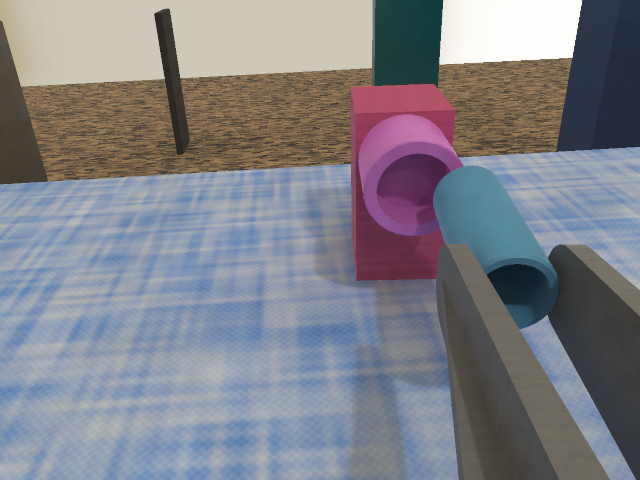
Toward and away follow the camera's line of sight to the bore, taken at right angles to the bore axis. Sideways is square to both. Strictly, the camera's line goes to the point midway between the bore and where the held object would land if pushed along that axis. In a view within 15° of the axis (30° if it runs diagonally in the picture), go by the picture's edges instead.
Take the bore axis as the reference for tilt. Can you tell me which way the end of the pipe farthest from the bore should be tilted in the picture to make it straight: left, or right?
Right

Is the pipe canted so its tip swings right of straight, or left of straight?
Right

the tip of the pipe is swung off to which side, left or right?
right

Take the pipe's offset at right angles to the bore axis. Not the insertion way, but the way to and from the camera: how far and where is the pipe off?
8.0 mm too far from the camera

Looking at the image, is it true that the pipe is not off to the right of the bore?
No

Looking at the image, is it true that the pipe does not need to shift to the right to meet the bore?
Yes

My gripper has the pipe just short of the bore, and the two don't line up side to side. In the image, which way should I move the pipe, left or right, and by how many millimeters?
Left, 12.1 mm
